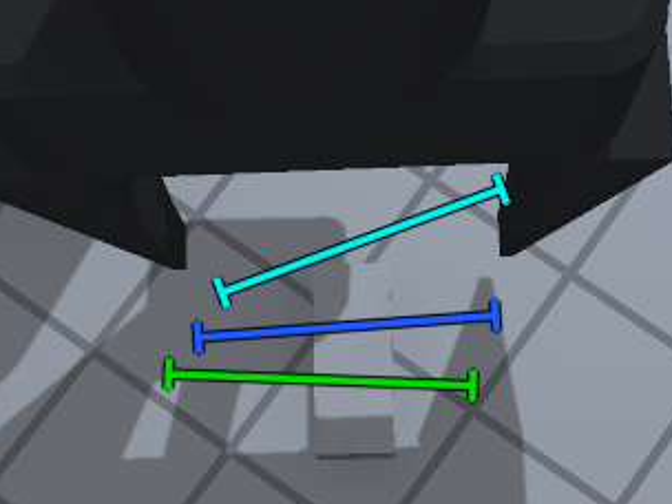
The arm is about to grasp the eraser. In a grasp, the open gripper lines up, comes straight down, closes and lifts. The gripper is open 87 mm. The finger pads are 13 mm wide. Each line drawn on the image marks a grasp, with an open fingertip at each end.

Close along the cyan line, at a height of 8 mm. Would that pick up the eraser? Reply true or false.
false
